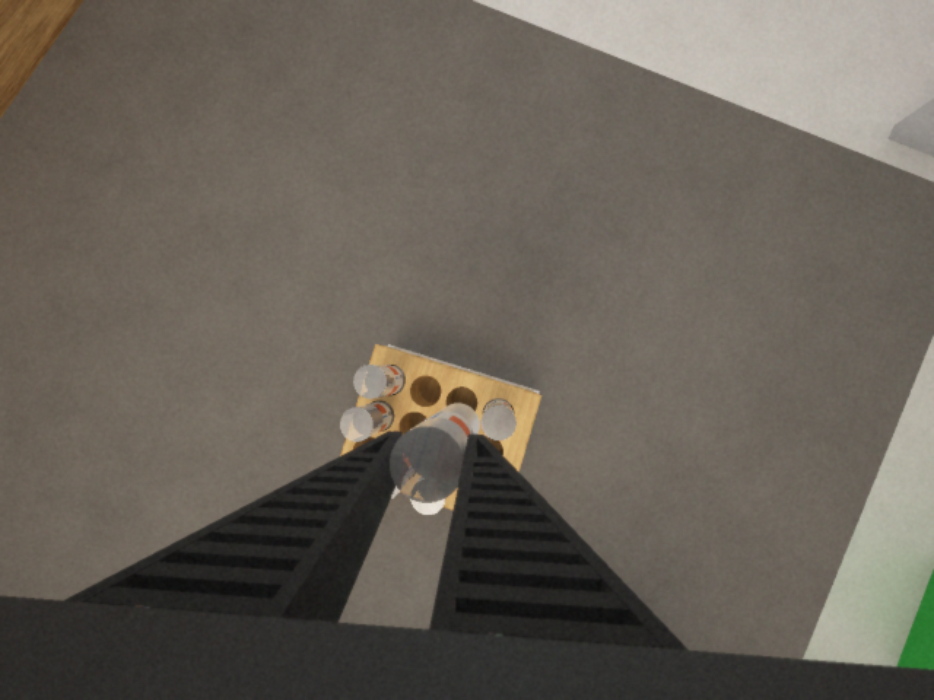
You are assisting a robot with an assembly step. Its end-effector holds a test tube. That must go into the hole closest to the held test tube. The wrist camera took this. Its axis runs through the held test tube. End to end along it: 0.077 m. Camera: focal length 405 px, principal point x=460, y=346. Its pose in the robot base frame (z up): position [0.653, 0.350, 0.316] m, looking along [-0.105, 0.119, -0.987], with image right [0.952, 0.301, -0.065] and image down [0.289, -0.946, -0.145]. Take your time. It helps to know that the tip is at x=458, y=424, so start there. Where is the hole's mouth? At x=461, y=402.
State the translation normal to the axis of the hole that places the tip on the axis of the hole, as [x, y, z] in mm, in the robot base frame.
[-6.4, 1.3, 0.1]
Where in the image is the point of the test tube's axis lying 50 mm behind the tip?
x=442, y=445
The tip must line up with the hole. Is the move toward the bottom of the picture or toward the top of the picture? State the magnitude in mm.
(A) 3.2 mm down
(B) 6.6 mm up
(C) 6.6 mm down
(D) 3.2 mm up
D
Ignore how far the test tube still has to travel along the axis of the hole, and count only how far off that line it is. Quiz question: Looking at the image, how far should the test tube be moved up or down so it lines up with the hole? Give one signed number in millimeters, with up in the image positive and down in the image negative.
+3.2 mm
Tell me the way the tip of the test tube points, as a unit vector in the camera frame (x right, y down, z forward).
[0.10, 0.06, 0.99]
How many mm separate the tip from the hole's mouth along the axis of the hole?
Can't tell exactly from nearly end-on: roughly 74 to 101 mm. A look from the side would help.
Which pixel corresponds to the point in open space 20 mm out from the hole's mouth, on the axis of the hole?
x=458, y=405
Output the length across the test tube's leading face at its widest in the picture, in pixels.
39 px
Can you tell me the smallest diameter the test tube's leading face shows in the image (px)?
38 px
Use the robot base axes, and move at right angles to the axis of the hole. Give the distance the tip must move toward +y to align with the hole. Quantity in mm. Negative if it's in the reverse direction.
1.3
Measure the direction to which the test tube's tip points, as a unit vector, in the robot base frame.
[0.01, 0.09, -1.00]
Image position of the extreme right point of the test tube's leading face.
x=477, y=424
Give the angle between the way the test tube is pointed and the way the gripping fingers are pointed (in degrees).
15 degrees
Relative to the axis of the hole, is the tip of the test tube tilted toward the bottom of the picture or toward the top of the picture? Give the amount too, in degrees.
0 degrees
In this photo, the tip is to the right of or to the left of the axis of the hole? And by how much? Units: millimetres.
right, 5.7 mm
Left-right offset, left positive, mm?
-5.7 mm
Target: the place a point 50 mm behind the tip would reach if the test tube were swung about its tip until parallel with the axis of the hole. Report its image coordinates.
x=443, y=445
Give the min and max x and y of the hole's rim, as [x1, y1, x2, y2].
[445, 386, 477, 418]
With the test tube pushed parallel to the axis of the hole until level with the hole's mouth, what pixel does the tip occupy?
x=470, y=407
